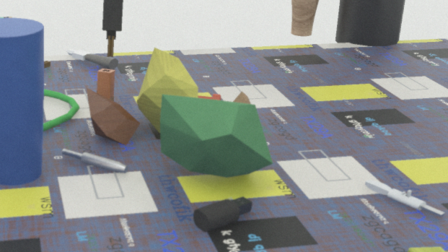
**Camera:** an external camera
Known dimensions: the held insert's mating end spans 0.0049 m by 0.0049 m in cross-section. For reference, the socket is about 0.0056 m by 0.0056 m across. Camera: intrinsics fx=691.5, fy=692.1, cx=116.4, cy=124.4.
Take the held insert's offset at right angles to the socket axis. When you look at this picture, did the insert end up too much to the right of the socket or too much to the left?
right

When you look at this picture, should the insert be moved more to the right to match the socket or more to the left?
left
